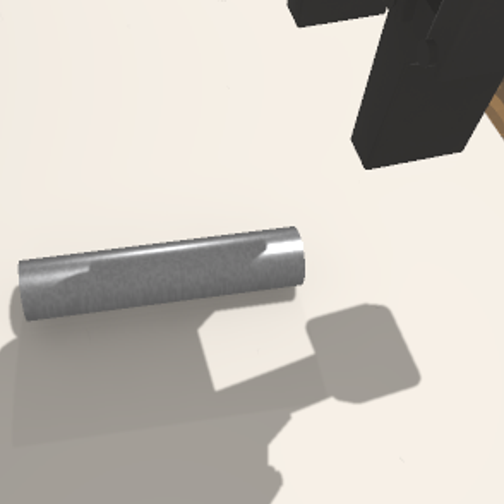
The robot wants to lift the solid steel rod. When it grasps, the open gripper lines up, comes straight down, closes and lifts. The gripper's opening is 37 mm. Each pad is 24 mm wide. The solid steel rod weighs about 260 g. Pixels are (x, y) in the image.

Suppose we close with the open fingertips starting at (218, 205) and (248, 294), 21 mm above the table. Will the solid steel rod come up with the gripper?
No.
